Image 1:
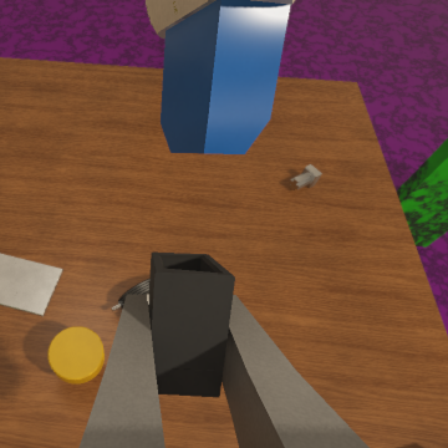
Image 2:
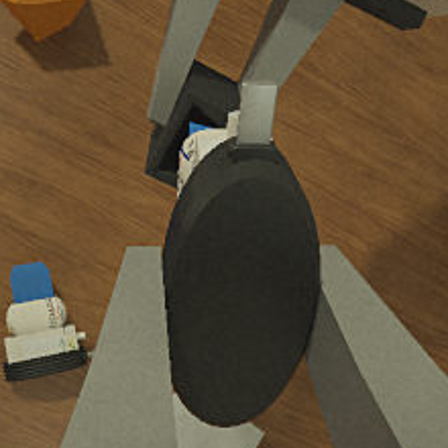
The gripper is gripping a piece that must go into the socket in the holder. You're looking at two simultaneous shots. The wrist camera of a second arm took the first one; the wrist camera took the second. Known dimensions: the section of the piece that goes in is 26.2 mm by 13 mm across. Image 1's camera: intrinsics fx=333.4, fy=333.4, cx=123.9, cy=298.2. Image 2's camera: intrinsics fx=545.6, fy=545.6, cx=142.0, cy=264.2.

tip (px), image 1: (202, 153)
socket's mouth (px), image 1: (186, 261)
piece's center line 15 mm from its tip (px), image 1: (210, 79)
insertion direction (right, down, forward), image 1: [-0.03, 0.96, 0.29]
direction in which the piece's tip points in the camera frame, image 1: [-0.02, 0.91, 0.40]
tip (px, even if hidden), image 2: (208, 160)
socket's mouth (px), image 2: (191, 148)
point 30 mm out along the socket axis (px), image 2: (189, 193)
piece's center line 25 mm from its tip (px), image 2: (215, 197)
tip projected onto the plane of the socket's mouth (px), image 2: (208, 120)
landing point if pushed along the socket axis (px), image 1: (191, 269)
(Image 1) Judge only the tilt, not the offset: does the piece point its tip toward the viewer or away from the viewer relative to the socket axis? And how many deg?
away, 7°
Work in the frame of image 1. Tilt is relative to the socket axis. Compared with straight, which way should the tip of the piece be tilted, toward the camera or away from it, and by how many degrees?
Toward the camera, 7°
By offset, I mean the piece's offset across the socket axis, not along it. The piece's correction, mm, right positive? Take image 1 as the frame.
-1.7 mm
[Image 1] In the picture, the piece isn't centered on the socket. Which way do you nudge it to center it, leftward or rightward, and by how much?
Leftward, 1.7 mm
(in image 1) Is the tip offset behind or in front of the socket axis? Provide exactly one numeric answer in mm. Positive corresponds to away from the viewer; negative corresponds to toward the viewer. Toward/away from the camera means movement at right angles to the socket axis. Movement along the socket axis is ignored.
-11.2
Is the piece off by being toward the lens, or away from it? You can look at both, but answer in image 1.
Toward the lens, 11.2 mm.
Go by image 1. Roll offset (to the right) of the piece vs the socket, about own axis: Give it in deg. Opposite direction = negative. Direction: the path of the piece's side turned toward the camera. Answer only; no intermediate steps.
26
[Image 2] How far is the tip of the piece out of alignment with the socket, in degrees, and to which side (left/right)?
3 degrees, left
